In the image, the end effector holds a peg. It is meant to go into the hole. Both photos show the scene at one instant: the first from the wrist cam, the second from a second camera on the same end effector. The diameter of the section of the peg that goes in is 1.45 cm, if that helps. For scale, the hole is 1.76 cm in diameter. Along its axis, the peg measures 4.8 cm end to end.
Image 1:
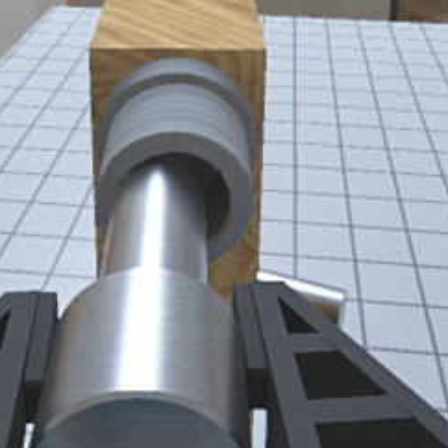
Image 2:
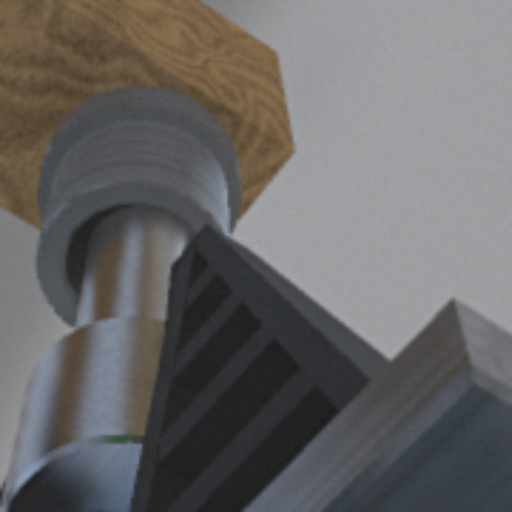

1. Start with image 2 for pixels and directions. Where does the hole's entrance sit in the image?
(133, 267)

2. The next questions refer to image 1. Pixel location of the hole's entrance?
(174, 204)

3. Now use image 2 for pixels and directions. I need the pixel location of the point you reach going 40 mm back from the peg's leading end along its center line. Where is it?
(128, 473)

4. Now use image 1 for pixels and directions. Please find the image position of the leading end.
(159, 205)

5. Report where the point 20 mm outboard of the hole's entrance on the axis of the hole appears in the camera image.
(171, 289)

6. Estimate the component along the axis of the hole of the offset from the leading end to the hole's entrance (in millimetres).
0.2 mm

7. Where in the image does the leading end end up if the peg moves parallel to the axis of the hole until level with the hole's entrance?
(159, 204)

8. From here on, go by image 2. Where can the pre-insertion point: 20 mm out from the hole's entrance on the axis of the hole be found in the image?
(125, 362)

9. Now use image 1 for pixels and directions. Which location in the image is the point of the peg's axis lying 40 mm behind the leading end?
(143, 415)

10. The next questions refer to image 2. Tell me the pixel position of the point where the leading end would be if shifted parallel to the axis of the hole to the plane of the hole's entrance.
(144, 254)

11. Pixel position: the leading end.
(144, 254)

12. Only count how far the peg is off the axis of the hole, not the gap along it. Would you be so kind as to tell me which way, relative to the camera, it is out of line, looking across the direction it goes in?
Toward the camera

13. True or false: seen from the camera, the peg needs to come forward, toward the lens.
False
